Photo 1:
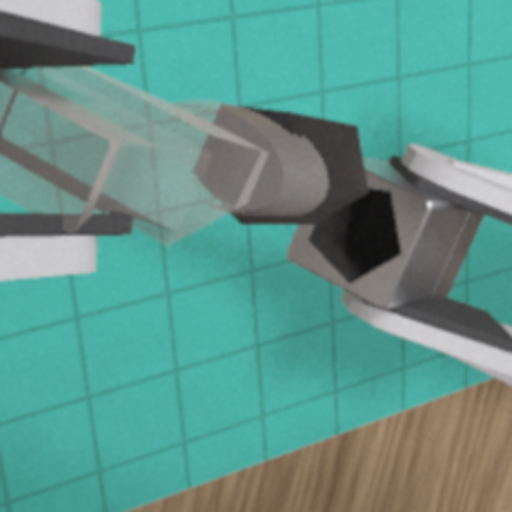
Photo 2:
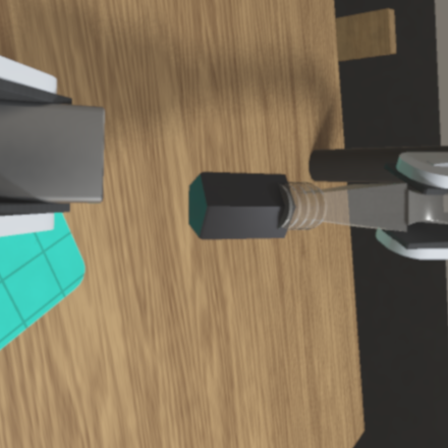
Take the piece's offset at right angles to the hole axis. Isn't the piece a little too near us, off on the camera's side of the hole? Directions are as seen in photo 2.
Yes
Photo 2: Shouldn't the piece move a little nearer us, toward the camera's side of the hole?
No
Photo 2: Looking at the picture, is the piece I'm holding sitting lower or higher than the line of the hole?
lower
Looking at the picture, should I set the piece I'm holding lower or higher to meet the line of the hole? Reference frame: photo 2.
higher
